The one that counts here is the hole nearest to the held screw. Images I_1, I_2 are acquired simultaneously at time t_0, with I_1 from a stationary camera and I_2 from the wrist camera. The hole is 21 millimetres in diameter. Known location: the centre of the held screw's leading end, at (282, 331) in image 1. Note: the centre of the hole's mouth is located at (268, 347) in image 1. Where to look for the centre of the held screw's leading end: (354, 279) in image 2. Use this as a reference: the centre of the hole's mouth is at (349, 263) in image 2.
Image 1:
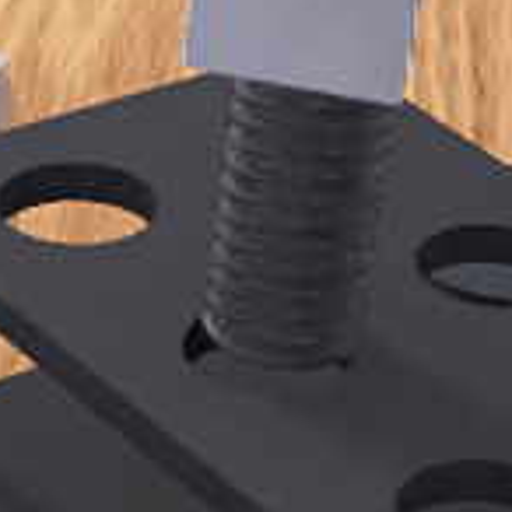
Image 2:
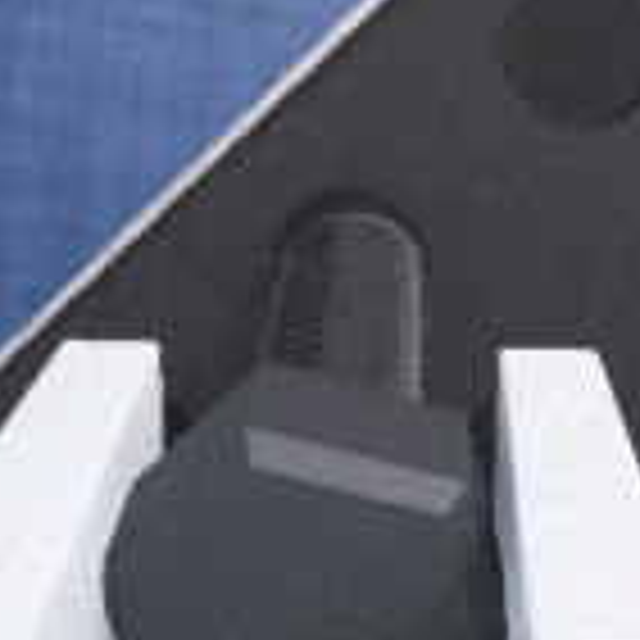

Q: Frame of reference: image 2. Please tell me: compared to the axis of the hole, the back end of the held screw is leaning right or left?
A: Right
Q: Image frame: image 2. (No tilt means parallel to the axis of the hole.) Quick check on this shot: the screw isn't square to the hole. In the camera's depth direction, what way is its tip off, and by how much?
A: Toward the camera, 3°
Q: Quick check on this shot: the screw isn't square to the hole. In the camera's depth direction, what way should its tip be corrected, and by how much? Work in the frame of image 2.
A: Away from the camera, 3°
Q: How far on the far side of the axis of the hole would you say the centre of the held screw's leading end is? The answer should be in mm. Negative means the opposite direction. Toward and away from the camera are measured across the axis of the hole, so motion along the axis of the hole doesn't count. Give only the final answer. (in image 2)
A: 1.1
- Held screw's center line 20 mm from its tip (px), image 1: (301, 189)
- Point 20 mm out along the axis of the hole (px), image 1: (276, 208)
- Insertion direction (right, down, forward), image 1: [-0.14, 0.84, 0.53]
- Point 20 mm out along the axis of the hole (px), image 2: (330, 319)
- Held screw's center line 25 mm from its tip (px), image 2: (342, 368)
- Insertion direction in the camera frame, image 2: [0.05, -0.16, 0.99]
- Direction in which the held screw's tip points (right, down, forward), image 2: [0.00, -0.22, 0.98]
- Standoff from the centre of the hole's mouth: 1.9 mm
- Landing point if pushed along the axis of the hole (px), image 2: (356, 274)
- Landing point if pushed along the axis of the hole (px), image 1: (281, 344)
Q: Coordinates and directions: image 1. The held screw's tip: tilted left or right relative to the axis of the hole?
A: Left
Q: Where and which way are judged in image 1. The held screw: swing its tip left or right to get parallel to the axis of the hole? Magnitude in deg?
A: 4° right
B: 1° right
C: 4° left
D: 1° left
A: A
